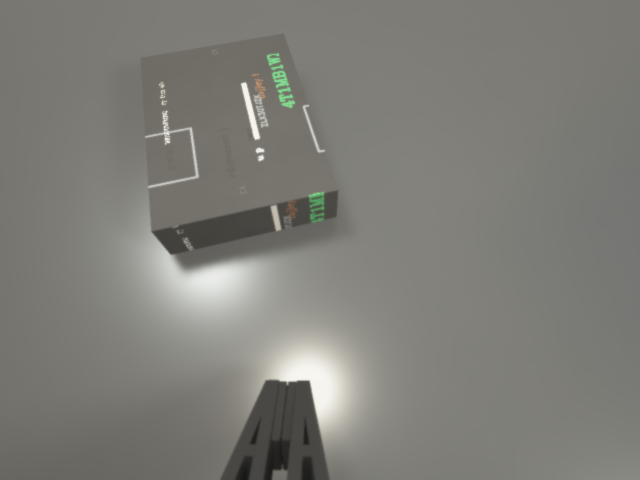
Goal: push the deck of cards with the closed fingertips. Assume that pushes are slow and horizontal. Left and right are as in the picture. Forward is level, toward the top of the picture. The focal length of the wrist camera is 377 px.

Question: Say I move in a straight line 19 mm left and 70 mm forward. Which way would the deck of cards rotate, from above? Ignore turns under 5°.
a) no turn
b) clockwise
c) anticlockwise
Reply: a

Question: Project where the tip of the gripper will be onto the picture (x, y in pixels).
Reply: (244, 197)

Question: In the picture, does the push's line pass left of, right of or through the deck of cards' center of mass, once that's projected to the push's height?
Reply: Through it
